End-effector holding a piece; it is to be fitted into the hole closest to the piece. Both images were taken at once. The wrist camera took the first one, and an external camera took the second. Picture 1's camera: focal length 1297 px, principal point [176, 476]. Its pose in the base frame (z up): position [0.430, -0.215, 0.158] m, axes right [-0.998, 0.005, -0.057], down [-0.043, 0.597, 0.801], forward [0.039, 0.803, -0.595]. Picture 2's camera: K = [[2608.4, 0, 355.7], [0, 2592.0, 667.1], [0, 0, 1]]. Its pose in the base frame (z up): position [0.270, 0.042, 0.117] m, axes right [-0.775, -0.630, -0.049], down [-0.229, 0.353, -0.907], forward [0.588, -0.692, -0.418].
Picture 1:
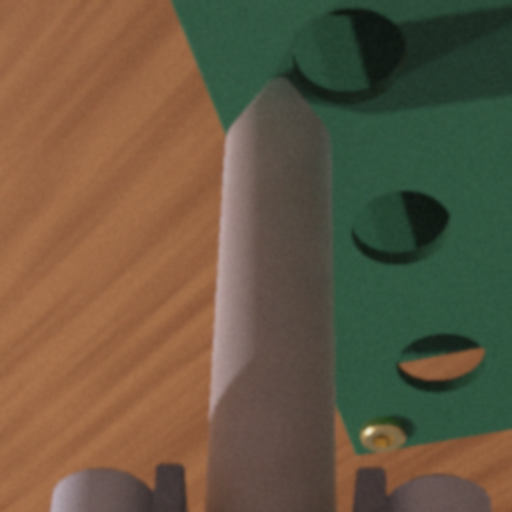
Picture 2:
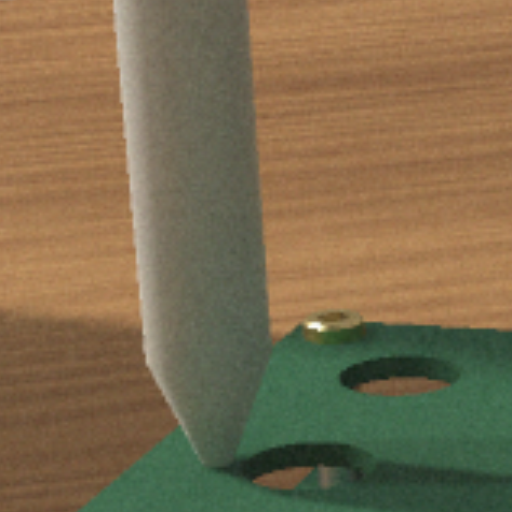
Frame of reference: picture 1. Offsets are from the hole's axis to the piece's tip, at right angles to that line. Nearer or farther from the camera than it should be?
farther
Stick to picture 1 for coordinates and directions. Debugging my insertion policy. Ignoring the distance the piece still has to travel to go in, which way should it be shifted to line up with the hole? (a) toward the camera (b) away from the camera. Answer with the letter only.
a
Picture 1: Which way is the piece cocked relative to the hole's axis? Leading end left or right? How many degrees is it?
0°
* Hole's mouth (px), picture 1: [349, 57]
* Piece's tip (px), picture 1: [279, 87]
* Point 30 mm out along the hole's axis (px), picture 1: [356, 245]
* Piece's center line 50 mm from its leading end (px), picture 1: [272, 431]
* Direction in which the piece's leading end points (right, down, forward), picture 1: [0.06, -0.80, 0.59]
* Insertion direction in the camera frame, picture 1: [0.06, -0.80, 0.60]
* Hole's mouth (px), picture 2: [309, 465]
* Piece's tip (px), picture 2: [217, 462]
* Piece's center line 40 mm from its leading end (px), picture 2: [182, 27]
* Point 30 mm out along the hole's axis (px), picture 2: [289, 143]
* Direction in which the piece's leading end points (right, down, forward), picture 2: [0.05, 0.91, 0.42]
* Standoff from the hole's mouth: 0 mm
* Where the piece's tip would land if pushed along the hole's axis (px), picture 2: [217, 463]
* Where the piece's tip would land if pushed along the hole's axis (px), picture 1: [279, 86]
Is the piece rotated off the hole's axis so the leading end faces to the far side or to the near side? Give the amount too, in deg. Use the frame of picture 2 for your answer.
0°
